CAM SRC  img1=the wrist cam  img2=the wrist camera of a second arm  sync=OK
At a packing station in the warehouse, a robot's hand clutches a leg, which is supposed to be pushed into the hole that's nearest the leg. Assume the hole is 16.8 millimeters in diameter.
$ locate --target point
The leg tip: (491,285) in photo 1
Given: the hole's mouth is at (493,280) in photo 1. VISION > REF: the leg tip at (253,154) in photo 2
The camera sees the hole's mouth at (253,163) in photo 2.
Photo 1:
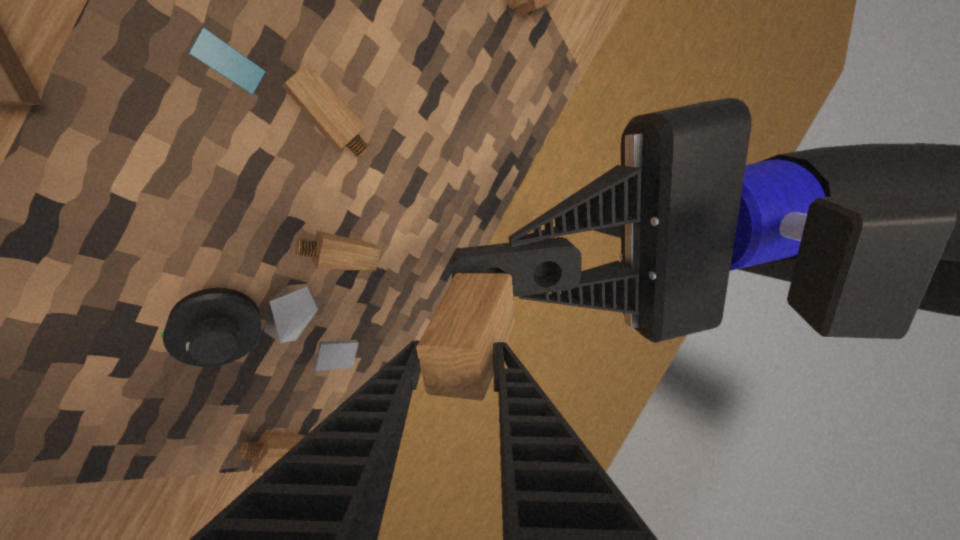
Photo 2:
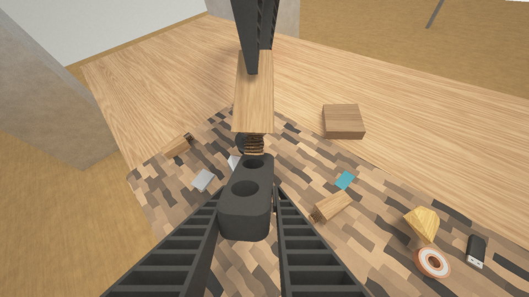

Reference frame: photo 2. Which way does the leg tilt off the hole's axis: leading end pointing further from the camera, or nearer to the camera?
nearer

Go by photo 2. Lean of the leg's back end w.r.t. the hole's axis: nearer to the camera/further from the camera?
further

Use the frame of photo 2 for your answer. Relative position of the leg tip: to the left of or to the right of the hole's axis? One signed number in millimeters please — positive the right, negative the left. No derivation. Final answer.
0.7

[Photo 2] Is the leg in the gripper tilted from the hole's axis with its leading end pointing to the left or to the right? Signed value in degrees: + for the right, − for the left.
-3

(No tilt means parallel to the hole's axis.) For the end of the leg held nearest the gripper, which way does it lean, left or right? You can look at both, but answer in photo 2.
right

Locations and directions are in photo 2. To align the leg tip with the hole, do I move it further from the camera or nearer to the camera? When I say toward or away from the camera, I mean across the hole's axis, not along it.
nearer
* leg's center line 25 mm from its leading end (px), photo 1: (480,308)
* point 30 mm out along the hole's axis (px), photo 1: (499,306)
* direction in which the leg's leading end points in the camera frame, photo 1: [0.24, -0.40, 0.89]
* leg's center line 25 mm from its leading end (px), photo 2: (255,121)
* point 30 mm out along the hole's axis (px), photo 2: (252,125)
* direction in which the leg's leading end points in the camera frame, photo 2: [-0.04, 1.00, 0.08]
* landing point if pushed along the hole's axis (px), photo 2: (254,162)
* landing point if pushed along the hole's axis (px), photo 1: (489,280)

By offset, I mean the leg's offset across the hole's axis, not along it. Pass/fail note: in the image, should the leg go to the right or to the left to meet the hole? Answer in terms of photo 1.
To the right

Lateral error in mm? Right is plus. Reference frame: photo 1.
-1.8 mm
